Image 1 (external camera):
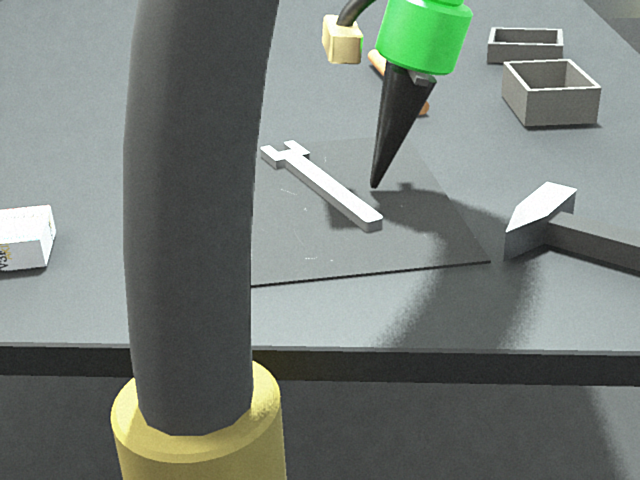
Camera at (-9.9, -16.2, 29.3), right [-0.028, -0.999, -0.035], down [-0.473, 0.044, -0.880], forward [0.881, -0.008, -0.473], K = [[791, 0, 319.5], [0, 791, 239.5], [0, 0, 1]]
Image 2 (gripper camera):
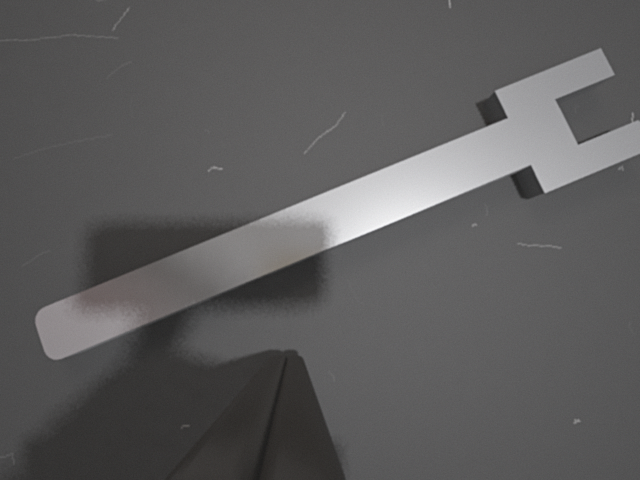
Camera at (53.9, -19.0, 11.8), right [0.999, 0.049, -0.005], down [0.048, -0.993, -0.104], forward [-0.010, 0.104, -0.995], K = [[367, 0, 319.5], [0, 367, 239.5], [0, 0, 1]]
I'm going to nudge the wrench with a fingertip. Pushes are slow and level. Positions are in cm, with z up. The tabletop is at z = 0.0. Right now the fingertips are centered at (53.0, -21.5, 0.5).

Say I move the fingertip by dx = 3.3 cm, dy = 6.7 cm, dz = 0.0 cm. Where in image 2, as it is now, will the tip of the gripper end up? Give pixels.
(403, 151)

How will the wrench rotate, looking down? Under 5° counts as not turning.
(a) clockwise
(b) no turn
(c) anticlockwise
b
